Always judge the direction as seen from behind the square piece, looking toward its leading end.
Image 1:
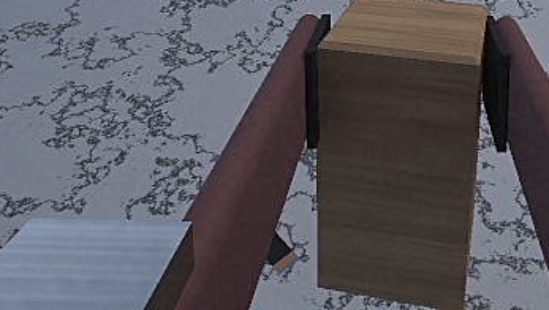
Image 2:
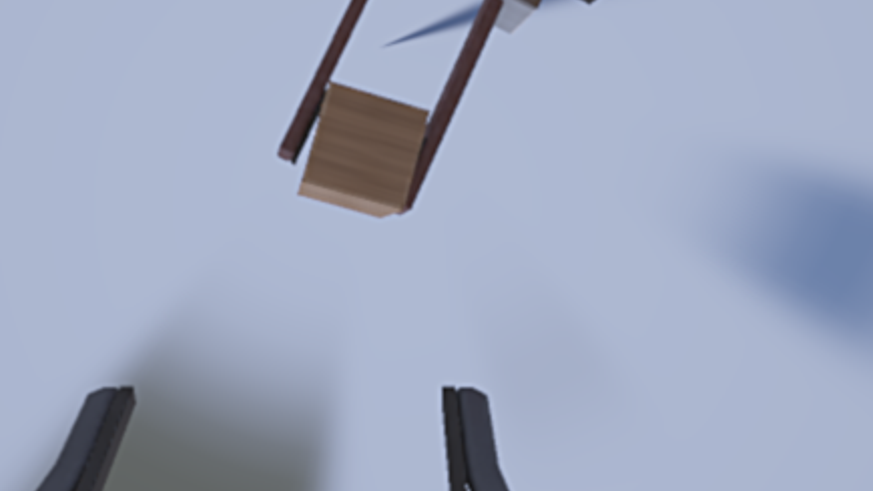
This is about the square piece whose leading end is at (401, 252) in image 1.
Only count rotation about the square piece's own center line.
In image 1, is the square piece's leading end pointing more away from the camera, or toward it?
Away
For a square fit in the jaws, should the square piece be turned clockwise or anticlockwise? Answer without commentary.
Anticlockwise
